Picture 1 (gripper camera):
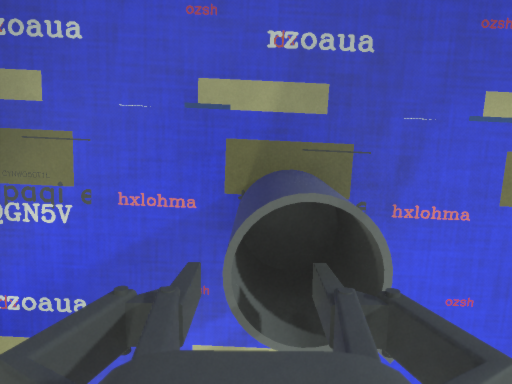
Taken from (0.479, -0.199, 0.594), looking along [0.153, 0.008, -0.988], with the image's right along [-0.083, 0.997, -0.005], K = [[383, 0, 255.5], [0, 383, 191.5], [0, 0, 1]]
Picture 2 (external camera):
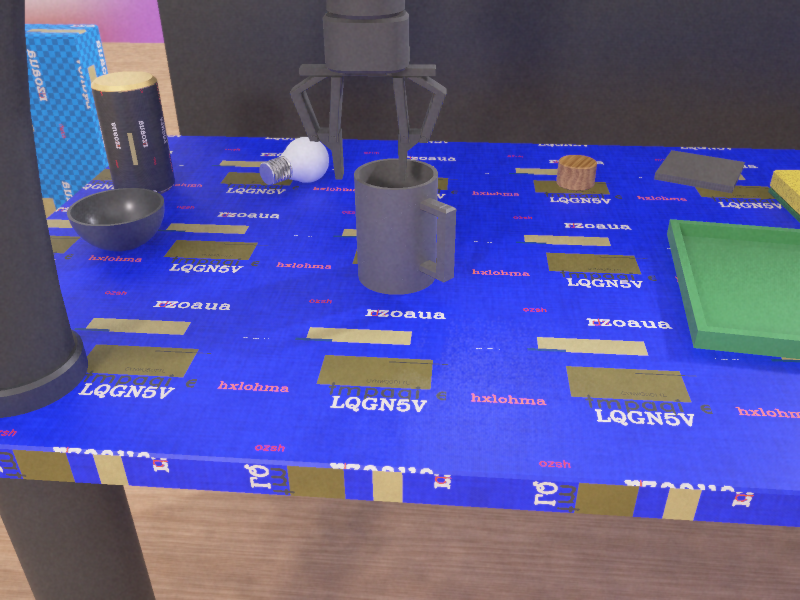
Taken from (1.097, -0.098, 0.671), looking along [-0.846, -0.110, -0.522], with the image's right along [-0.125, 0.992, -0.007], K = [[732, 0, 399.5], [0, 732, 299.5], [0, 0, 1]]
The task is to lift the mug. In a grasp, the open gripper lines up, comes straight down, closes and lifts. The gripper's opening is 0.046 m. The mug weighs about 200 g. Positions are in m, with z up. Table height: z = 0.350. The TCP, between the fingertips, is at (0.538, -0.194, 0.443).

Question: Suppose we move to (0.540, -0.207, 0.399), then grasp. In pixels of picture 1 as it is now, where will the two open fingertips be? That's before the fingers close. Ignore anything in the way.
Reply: (189, 249) and (276, 249)

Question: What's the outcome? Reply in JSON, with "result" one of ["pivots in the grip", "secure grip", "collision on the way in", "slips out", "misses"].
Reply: {"result": "secure grip"}
